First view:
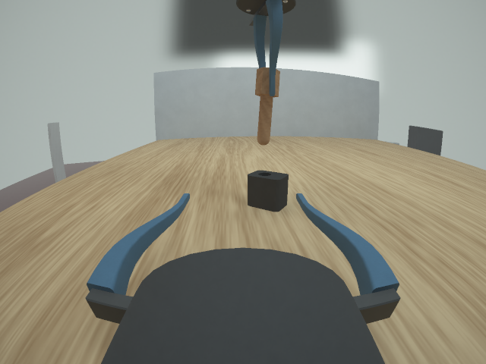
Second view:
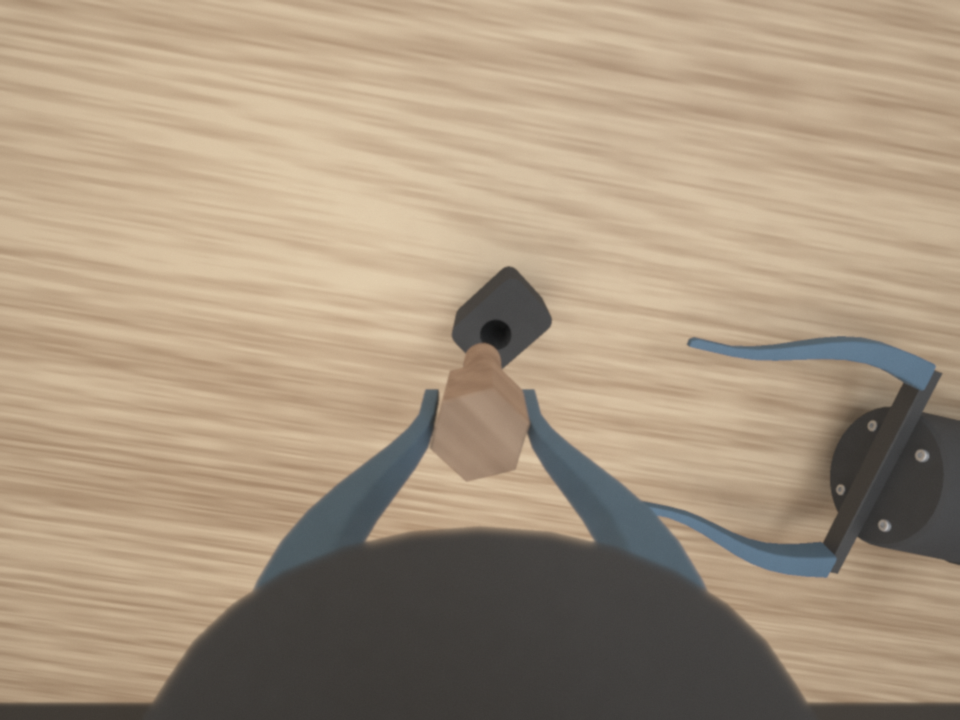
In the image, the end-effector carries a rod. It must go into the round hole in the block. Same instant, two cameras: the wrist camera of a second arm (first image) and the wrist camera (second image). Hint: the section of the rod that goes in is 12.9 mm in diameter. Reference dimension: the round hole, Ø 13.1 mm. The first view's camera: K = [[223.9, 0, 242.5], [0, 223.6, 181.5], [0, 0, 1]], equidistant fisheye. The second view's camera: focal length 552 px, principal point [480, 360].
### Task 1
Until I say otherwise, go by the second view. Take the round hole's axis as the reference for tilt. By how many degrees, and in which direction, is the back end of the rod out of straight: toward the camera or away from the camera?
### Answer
4.7°, toward the camera
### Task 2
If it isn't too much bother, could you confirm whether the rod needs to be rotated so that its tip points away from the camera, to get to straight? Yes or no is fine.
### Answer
No
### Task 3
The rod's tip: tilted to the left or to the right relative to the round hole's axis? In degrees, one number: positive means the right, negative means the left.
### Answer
0.2
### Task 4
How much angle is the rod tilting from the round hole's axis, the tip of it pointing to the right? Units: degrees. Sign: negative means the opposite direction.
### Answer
0.2
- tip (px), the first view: [262, 145]
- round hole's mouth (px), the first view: [264, 174]
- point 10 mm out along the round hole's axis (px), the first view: [264, 164]
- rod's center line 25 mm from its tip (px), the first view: [264, 120]
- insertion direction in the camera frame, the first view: [0.01, 0.96, 0.29]
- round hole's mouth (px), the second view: [495, 335]
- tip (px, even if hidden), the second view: [482, 357]
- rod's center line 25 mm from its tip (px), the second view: [481, 375]
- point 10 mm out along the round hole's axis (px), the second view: [496, 341]
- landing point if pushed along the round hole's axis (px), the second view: [482, 335]
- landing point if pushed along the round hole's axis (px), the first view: [262, 173]
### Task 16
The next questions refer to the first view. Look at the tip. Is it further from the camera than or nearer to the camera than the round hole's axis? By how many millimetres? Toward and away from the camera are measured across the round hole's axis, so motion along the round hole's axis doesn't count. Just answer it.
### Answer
5 mm further
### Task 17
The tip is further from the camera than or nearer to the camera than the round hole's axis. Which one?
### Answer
further
